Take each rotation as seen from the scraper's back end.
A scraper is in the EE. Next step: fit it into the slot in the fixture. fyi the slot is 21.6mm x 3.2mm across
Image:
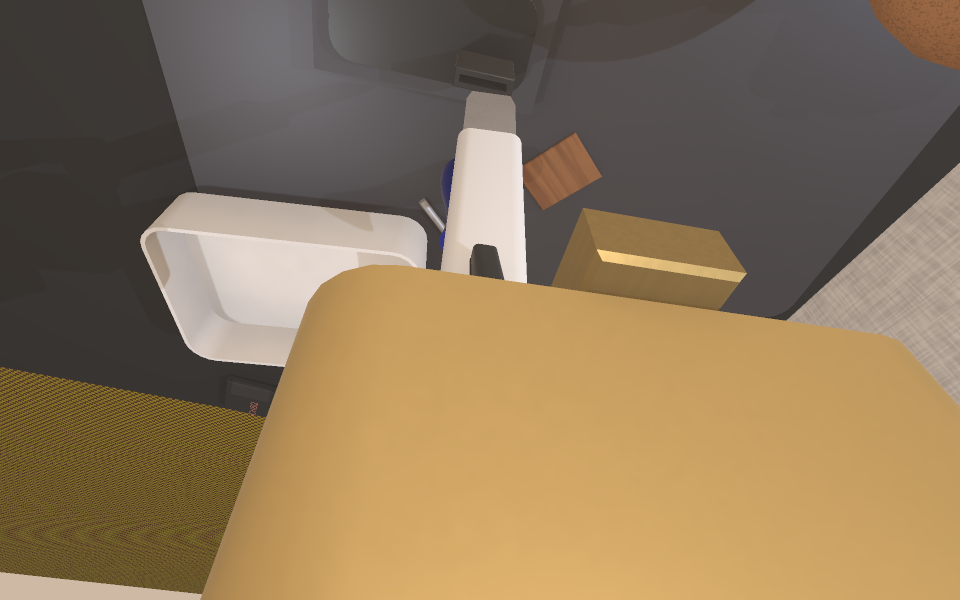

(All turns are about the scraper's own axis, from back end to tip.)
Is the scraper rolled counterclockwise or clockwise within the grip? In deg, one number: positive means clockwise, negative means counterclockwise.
-4

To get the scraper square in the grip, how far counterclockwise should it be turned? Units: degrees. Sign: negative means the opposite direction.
-4
